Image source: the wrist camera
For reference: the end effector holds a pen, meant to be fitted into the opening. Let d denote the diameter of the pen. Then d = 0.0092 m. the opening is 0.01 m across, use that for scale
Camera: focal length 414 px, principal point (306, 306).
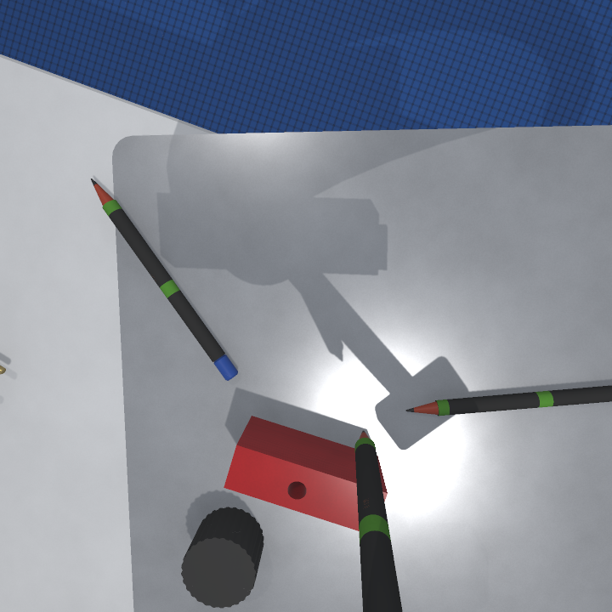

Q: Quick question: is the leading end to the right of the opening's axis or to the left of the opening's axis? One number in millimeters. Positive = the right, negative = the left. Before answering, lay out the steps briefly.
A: Leading end at (363, 431), opening at (297, 490)
Gap along the axis ≈ 9.5 mm
Pushed straight in, it lands at (361, 423)
Its miss has a component of 64.9 px to the right
Scale that way ≈ 1.92 px/mm
Offset = 64.9 / 1.92 = 33.8 mm
So: 33.8
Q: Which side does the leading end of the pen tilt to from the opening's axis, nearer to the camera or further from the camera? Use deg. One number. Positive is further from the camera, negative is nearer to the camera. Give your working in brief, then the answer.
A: If it were straight, the pen would be seen about 23° from end-on
It's seen about 22° from end-on
Its rear end leans 23 - 22 = 1° nearer to the camera, so its leading end points further from the camera
So: 1
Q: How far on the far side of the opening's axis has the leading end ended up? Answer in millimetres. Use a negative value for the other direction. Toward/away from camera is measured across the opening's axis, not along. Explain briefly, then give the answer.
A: Leading end at (363, 431), opening at (297, 490)
Gap along the axis ≈ 9.5 mm
Pushed straight in, it lands at (361, 423)
Its miss has a component of 67.8 px nearer to the camera
Scale that way ≈ 1.84 px/mm
Offset = 67.8 / 1.84 = 36.8 mm
So: -36.8
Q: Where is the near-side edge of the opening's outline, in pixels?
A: (296, 481)
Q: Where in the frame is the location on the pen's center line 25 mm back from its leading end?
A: (365, 454)
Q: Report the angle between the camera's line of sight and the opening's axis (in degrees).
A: 30
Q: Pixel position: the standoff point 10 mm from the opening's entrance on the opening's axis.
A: (295, 501)
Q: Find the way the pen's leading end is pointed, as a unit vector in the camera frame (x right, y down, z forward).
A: [0.10, -0.10, 0.99]
